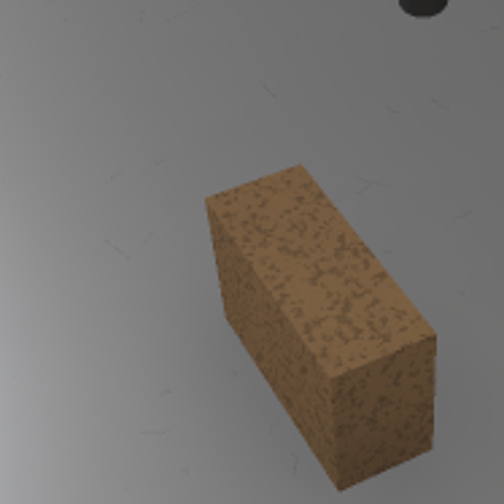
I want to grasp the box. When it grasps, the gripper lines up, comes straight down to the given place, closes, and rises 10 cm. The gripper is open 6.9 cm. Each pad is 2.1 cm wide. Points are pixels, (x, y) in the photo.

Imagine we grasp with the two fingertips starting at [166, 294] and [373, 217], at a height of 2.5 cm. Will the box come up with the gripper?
Yes
